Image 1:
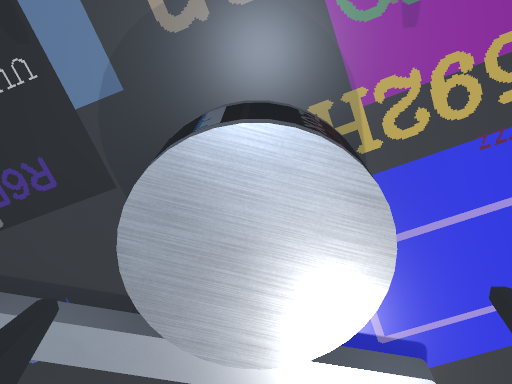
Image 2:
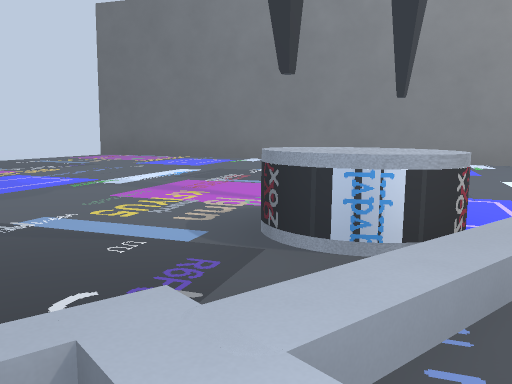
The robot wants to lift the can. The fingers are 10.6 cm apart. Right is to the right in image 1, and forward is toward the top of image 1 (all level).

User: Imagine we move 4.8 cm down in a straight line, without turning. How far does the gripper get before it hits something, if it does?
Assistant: All the way
